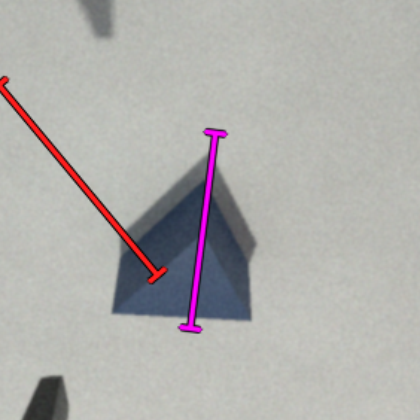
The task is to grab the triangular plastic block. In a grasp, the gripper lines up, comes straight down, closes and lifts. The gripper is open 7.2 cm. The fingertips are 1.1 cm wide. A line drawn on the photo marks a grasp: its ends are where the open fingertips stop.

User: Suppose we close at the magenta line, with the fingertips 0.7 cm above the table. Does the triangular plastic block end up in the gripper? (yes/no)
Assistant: yes
